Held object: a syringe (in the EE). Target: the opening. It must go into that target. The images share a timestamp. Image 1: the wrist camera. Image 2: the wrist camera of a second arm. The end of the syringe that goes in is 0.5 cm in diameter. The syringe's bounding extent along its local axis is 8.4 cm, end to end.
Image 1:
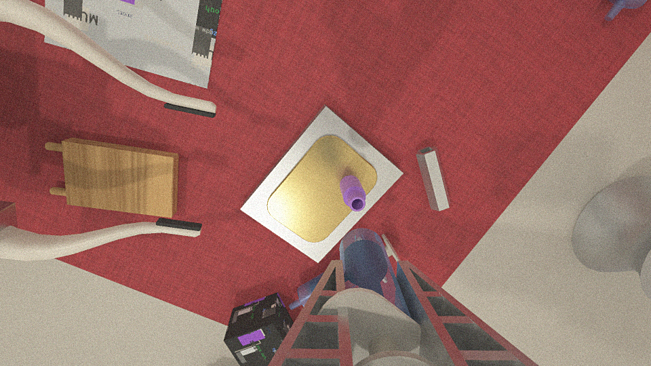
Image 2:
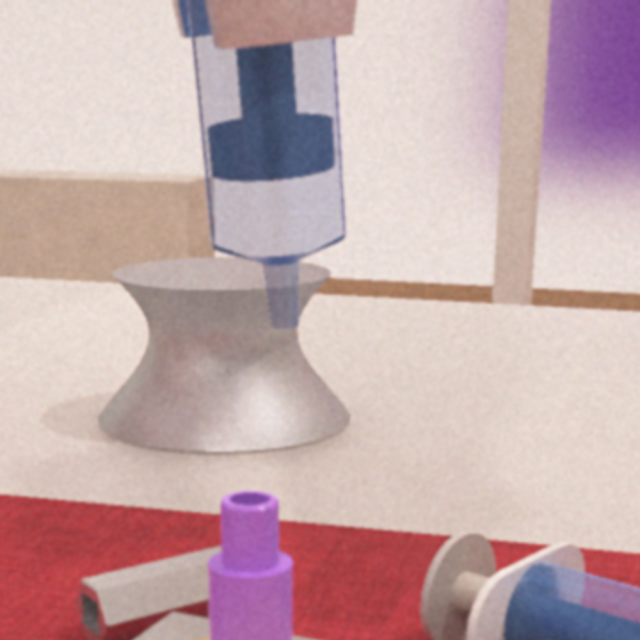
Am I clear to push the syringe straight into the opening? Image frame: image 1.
No. Tilt the syringe's rear end 2° right and 7° away from the camera, pivoting on its tip. Shift the syringe 5 mm right and 3 mm toward the camera. Then push it straight in.
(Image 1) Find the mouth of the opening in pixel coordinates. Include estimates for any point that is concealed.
[357, 204]
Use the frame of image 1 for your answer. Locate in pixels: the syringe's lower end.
[359, 237]
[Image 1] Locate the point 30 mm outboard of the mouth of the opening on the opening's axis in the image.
[368, 231]
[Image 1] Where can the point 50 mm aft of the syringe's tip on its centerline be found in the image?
[373, 303]
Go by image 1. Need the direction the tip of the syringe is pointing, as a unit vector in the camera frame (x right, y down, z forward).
[0.01, -0.24, 0.97]
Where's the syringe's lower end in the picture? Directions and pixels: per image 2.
[285, 324]
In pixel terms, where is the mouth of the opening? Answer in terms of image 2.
[249, 498]
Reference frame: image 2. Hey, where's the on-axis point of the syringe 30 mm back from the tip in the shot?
[268, 105]
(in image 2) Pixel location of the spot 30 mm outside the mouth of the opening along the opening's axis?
[248, 298]
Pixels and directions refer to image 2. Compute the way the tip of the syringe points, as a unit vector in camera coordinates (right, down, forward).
[0.08, 0.91, 0.42]
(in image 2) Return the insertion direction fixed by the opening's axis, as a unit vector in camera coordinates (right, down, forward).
[0.00, 0.95, 0.32]
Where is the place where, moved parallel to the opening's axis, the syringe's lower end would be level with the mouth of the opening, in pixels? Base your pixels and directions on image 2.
[285, 503]
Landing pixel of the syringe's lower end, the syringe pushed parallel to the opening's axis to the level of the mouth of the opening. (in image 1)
[350, 212]
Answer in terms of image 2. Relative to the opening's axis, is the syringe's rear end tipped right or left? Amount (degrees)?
Left, 4°
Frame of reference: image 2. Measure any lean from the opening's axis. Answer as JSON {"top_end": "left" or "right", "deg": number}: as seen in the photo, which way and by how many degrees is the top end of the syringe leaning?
{"top_end": "left", "deg": 4}
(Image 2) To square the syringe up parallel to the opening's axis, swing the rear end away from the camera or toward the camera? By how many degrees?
Away, 6°
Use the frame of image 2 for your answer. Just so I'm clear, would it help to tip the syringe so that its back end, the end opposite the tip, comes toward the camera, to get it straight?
No
